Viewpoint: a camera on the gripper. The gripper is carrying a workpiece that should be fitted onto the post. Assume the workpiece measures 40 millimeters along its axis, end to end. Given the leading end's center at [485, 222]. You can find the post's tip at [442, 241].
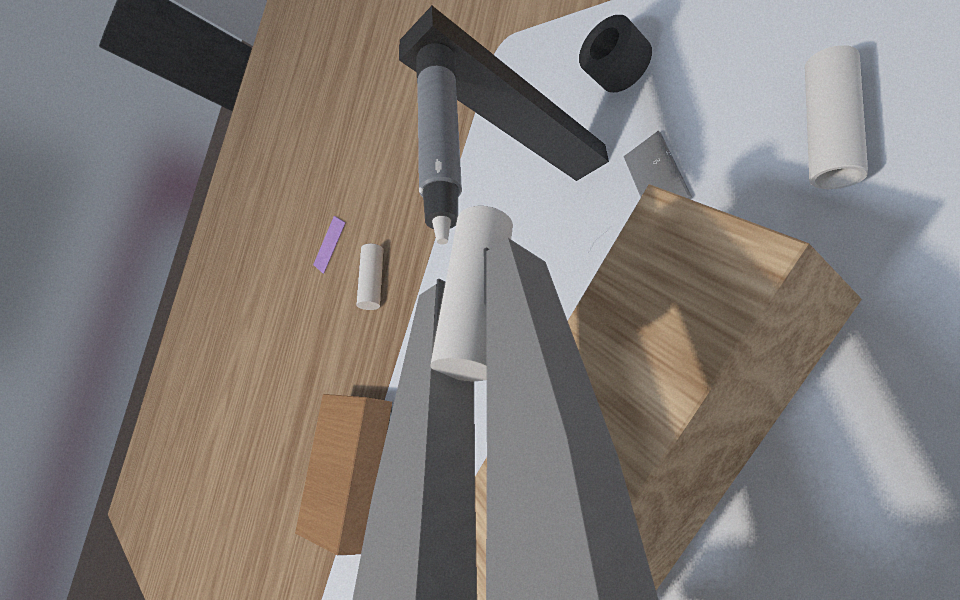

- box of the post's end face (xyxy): [436, 238, 448, 244]
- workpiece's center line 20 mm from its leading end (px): [474, 291]
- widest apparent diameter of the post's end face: 11 px
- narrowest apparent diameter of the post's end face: 6 px
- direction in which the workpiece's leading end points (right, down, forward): [0.13, -0.88, 0.45]
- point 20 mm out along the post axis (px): [444, 308]
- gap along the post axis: 2.0 mm
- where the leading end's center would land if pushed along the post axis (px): [484, 215]
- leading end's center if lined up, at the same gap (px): [442, 247]
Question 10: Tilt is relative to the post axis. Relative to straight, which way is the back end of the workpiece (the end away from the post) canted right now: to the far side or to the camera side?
Camera side
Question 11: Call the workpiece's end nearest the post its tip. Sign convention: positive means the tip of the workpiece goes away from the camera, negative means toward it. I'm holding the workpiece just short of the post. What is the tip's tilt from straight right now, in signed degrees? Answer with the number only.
1.7
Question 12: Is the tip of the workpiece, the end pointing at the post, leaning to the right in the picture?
Yes
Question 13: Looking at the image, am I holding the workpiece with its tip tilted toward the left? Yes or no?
No
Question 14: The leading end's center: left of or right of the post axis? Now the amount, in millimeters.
11.5 mm right
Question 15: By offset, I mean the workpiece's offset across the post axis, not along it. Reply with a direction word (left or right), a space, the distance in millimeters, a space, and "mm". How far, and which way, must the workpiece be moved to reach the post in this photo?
left 11.5 mm
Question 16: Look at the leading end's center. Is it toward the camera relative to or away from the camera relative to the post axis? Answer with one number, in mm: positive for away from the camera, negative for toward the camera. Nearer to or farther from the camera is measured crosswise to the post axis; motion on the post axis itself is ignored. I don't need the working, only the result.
-11.3
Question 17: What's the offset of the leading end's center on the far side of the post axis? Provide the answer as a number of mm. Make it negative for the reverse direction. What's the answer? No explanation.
-11.3
